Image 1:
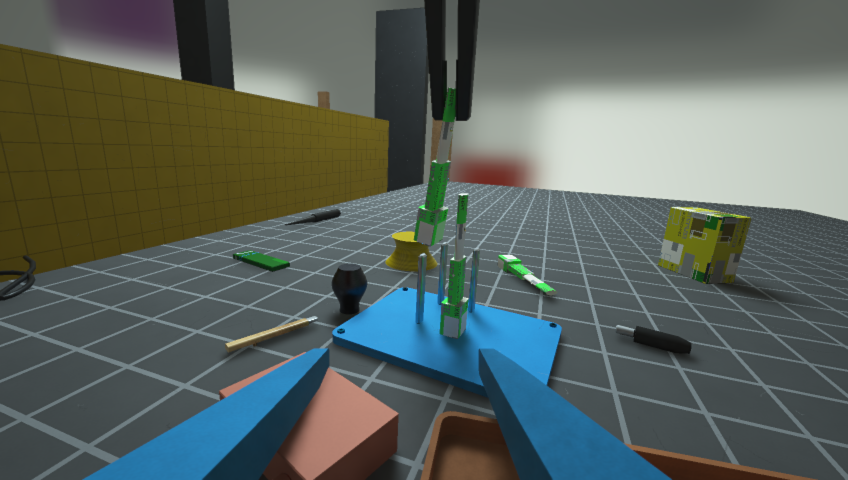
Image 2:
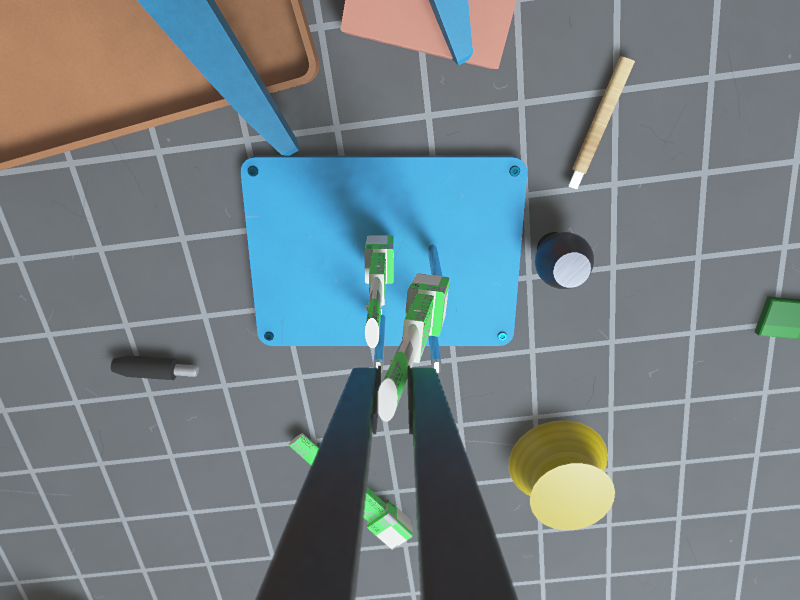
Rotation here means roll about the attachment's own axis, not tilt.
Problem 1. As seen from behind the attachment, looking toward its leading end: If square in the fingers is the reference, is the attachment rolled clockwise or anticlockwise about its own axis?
Clockwise
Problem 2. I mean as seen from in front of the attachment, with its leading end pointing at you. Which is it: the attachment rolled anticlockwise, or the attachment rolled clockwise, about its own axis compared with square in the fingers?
Anticlockwise
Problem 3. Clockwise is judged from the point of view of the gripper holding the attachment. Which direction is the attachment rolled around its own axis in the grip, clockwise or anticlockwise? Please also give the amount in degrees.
5° clockwise
